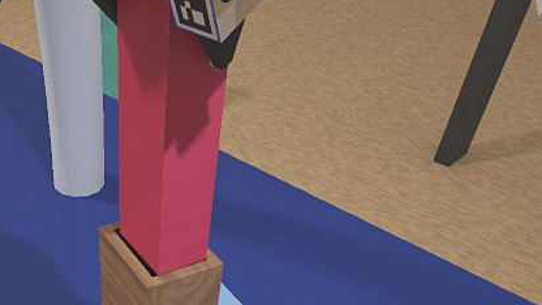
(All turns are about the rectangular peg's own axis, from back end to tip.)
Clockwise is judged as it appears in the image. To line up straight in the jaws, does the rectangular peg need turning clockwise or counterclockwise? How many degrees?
Counterclockwise, 15°
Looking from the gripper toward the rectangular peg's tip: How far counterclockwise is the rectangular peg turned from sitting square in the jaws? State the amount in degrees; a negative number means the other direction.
-15
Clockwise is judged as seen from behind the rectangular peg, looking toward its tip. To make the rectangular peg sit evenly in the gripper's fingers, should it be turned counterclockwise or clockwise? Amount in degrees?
Counterclockwise, 15°
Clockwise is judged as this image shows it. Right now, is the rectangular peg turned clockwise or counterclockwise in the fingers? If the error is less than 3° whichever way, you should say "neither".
Clockwise
